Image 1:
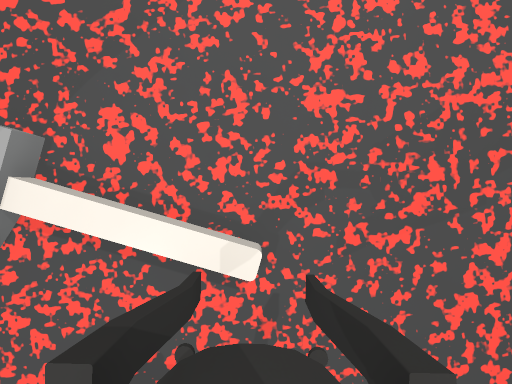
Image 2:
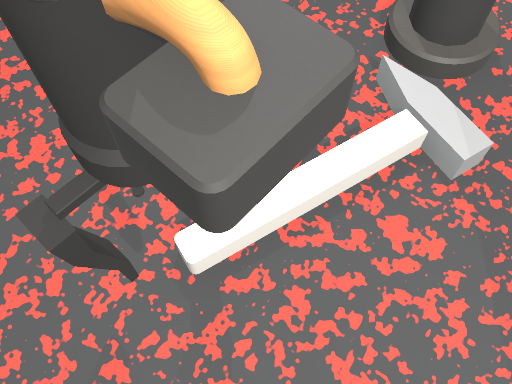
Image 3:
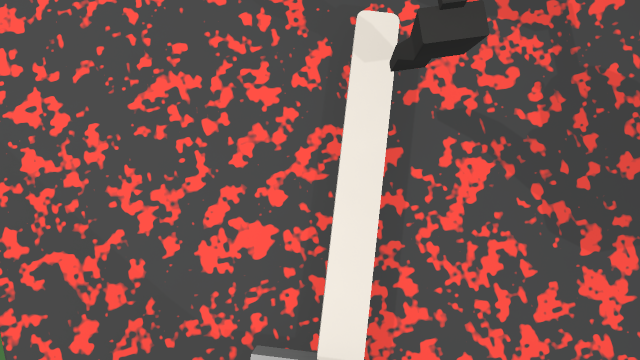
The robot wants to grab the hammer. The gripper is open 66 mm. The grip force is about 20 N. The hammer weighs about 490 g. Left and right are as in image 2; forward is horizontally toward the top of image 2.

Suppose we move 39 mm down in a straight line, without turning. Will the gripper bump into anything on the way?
Yes
